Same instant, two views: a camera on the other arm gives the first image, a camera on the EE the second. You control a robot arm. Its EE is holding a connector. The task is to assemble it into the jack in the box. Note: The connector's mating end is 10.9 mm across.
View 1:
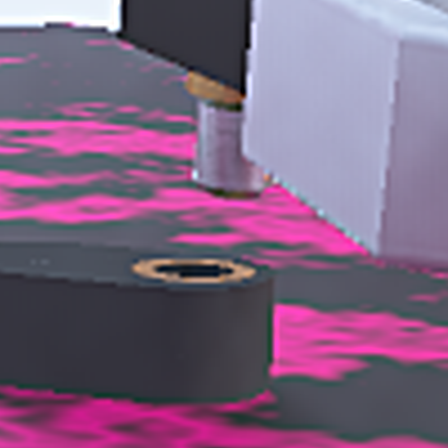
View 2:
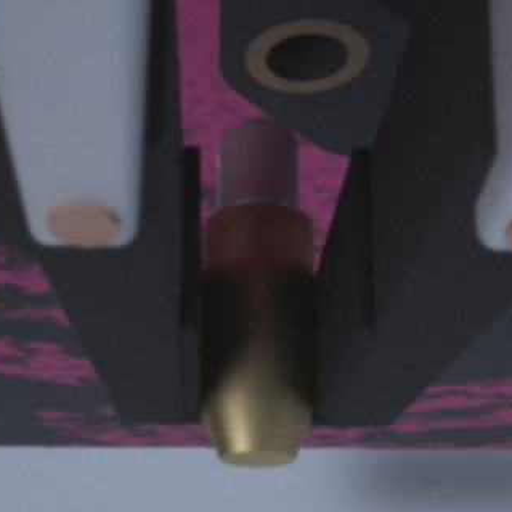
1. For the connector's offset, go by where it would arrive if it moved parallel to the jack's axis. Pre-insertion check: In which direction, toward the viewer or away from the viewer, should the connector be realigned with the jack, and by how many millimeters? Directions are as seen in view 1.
Toward the viewer, 4.4 mm
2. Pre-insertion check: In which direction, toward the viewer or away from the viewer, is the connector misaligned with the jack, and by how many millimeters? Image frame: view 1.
Away from the viewer, 4.4 mm
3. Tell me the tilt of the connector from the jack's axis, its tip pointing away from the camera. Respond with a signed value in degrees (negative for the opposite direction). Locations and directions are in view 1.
5
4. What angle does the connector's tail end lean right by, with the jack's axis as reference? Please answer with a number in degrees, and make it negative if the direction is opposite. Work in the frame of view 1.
3
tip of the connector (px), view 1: [231, 192]
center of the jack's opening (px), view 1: [193, 270]
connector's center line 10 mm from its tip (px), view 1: [237, 121]
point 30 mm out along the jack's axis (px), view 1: [201, 50]
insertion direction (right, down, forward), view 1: [-0.03, 0.99, 0.13]
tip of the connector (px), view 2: [258, 135]
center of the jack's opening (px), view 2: [306, 58]
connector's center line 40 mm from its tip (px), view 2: [257, 420]
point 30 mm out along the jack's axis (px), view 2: [304, 275]
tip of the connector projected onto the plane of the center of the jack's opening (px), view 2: [259, 63]
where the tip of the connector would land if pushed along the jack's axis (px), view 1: [228, 265]
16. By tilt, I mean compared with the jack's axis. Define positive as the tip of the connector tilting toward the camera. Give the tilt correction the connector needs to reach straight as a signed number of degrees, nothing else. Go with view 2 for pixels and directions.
6
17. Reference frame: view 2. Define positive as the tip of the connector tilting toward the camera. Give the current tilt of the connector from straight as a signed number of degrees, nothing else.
-6
